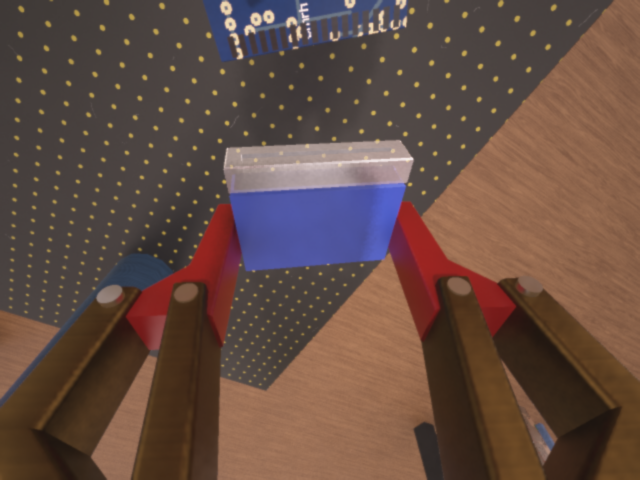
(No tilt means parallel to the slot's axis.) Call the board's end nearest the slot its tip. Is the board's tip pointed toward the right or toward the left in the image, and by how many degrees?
Toward the right, 8.6°
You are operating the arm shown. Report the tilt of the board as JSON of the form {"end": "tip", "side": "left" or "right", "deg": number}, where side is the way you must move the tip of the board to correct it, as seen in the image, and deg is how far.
{"end": "tip", "side": "left", "deg": 8.6}
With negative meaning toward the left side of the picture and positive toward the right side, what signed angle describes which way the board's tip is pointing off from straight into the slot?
+8.6°
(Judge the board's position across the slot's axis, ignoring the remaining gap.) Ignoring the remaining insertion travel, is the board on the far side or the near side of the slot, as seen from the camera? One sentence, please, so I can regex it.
It is on the far side.
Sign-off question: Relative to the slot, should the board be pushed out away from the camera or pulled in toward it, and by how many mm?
In toward the camera, 3 mm
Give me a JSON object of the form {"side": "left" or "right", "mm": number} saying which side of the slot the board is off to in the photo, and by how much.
{"side": "left", "mm": 2}
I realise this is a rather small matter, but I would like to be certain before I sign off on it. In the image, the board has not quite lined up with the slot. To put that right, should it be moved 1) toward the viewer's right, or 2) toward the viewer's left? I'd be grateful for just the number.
1
